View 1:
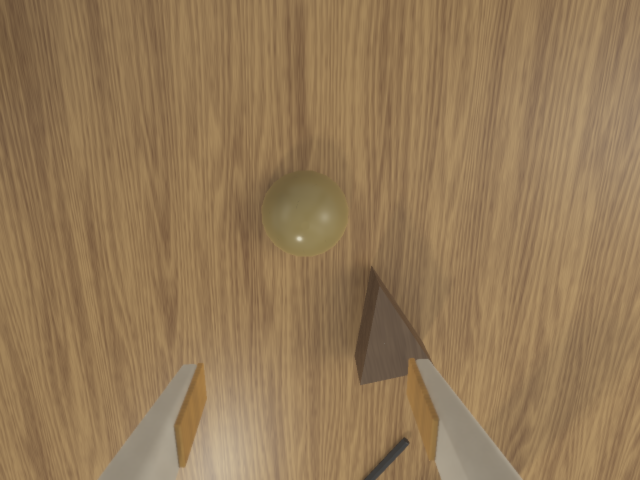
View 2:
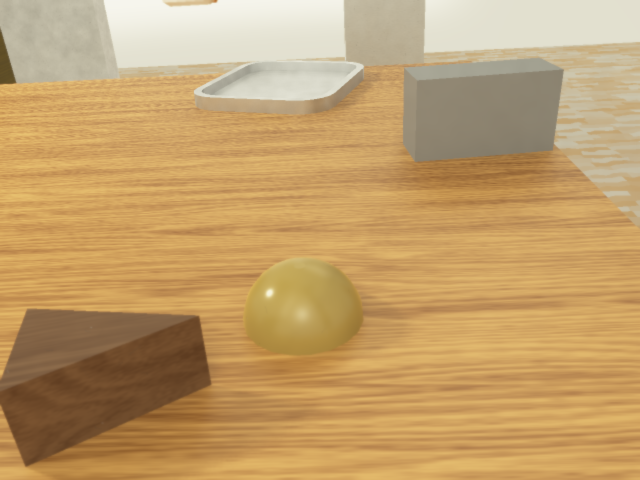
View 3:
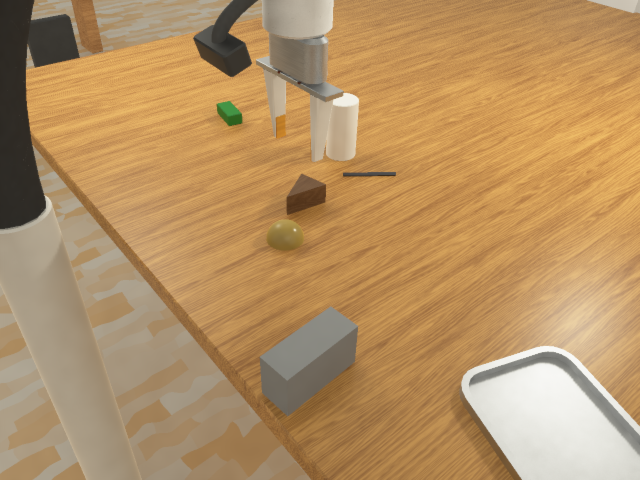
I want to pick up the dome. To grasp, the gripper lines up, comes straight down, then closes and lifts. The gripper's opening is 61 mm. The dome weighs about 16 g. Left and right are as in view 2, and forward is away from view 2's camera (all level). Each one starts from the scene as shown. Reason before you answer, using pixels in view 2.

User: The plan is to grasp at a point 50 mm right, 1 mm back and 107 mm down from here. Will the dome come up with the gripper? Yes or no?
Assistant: Open fingertips: (374, 247) and (389, 335)
Their height above the table: 13 mm
Way in: clear.
Between the pads: nothing. They close 5 mm to the side of it.
Answer: No

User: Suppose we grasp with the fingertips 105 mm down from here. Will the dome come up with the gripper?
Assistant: Open fingertips: (257, 247) and (240, 334)
Their height above the table: 15 mm
Way in: clear.
The fingers overlap it by 4 mm from their tips.
They meet a corner or a slope.
That's too steep for friction to hold.
Answer: No.
